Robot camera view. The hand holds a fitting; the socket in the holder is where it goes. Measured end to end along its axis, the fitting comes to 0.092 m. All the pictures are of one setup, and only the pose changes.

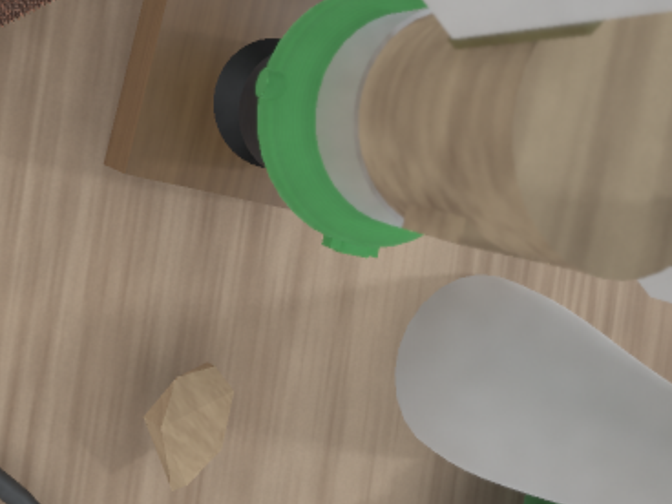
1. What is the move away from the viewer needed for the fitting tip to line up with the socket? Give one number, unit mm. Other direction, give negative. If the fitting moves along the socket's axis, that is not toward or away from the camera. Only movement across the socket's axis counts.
-1.7
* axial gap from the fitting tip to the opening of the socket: 8.3 mm

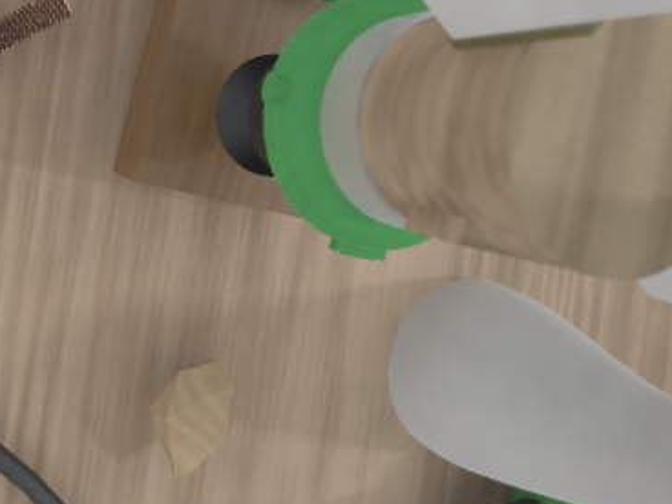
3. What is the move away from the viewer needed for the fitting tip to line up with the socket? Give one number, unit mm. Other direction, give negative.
0.0
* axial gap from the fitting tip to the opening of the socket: 20.0 mm

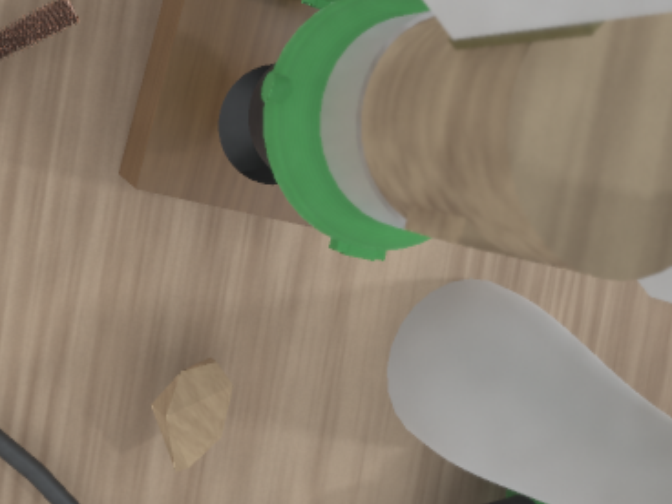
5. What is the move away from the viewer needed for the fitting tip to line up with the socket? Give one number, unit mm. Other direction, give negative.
1.4
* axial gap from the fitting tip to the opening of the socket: 21.6 mm
